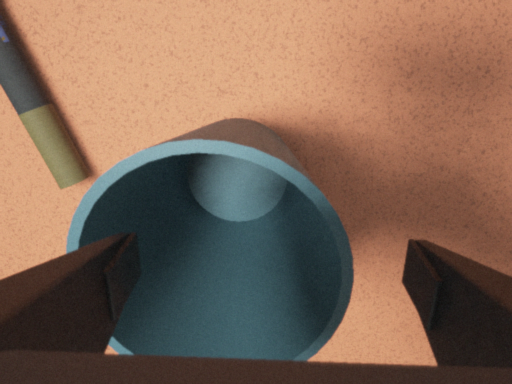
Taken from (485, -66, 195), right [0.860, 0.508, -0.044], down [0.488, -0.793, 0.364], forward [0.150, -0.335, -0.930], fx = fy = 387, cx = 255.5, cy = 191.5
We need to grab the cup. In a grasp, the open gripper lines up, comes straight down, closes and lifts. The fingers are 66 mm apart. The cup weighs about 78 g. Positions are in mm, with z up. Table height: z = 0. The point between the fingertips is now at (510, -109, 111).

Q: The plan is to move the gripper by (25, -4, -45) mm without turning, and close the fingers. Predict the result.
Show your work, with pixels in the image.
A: Open fingertips: (235, 230) and (413, 234)
Their height above the table: 66 mm
Way in: clear.
The fingers overlap it by 33 mm from their tips.
Width at the pads: 6 mm
Once gripped, the pads press on it head-on.
Weight: about 78 g
Center of mass: (228, 209), 39 mm horizontally from the middle of where it's gripped
The pads can hold that.
Answer: It's held firmly, and lifts cleanly.

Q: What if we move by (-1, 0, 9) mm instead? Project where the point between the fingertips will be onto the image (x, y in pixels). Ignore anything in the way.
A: (264, 274)

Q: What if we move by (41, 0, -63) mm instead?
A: (356, 223)

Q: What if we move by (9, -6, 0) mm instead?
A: (289, 291)

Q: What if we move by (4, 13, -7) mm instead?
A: (310, 211)

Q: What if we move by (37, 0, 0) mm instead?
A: (389, 321)

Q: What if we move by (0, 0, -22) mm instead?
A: (271, 219)

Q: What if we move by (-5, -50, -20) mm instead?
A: (181, 328)
